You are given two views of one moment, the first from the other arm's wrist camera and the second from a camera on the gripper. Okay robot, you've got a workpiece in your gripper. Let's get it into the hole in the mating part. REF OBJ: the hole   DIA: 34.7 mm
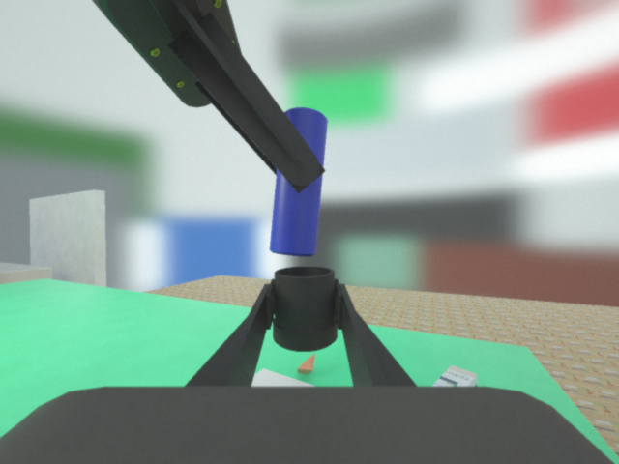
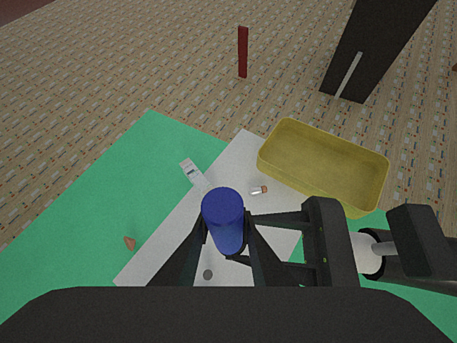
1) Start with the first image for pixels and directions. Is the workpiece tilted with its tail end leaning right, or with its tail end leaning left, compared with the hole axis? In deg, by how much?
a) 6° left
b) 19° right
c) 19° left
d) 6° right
d

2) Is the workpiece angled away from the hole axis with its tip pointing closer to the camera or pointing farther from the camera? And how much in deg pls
2° closer

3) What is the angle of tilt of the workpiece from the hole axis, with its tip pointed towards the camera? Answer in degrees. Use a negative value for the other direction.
+2
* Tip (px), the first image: (292,254)
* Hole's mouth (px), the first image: (304,271)
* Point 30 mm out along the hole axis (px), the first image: (303,225)
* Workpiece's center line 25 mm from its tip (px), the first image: (295,216)
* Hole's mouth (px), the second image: (230,234)
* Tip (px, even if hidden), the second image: (228,240)
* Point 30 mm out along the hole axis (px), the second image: (230,229)
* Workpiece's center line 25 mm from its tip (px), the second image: (227,233)
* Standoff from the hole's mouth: 11.2 mm
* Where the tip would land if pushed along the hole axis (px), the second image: (228,241)
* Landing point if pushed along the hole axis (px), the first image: (292,270)

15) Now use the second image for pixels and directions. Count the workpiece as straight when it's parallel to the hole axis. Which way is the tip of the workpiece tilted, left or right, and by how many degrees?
Right, 2 degrees

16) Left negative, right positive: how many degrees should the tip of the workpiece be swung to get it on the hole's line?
-2°
